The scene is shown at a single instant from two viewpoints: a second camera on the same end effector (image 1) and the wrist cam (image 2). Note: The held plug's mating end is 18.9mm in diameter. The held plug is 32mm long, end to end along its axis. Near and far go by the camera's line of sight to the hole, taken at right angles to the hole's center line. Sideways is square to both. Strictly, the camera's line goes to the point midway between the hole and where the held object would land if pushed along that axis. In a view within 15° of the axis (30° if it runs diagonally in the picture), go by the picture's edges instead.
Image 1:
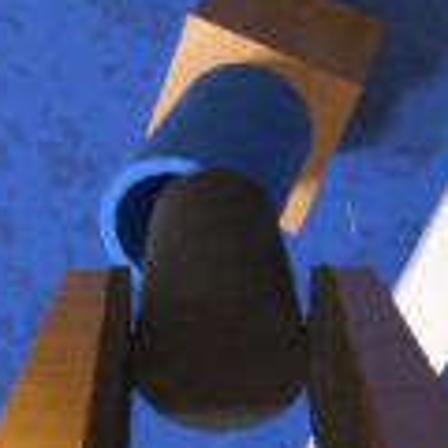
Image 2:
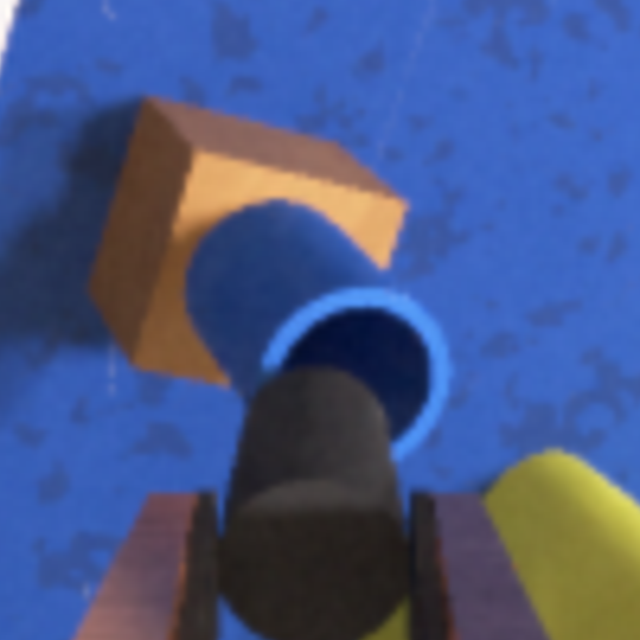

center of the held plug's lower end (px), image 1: x=214, y=222
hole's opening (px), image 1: x=179, y=233
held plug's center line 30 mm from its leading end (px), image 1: x=220, y=354
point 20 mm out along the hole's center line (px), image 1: x=130, y=310
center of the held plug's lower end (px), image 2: x=314, y=433
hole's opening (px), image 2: x=354, y=384
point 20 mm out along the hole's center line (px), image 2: x=412, y=452
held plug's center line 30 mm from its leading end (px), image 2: x=313, y=557
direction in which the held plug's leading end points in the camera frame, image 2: [0.00, -0.34, 0.94]
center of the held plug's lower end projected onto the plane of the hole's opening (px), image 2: x=307, y=424
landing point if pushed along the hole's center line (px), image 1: x=219, y=213
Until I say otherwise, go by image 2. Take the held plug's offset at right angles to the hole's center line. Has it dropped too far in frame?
Yes
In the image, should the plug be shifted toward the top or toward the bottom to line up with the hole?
Toward the top
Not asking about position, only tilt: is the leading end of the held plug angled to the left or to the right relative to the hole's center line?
right
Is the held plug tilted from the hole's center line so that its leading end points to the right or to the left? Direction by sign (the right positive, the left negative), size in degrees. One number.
17
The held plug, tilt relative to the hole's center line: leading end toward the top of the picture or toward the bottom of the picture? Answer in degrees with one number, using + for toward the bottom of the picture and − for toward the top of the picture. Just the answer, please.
-1
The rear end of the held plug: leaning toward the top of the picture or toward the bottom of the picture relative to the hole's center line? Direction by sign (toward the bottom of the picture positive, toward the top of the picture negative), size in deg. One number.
1
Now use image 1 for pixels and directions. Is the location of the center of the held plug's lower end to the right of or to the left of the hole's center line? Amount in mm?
right, 3.4 mm
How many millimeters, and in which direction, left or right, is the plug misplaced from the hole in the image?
3.4 mm, right
